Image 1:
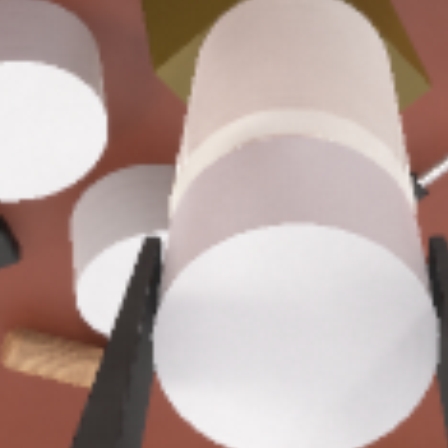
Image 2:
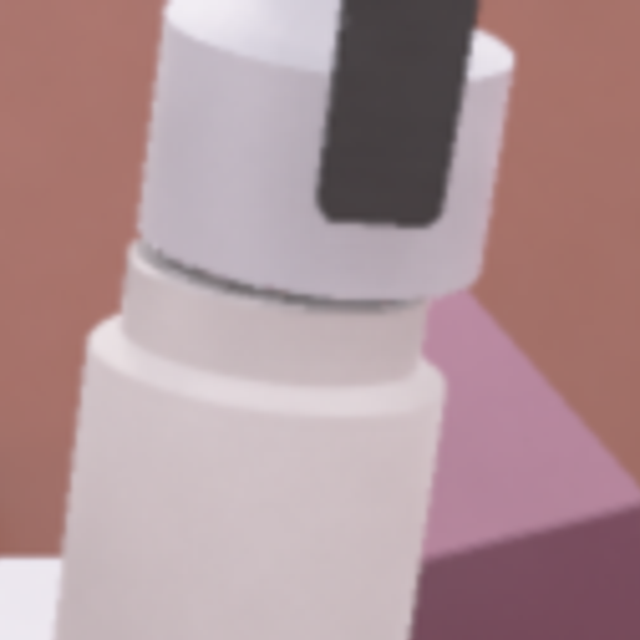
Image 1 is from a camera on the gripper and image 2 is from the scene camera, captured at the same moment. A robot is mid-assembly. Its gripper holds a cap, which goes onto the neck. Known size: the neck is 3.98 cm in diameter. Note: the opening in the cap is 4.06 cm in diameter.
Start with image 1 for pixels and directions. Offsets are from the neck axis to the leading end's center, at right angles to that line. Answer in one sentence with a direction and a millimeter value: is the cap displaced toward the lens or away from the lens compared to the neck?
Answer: It is displaced 3.5 mm toward the lens.
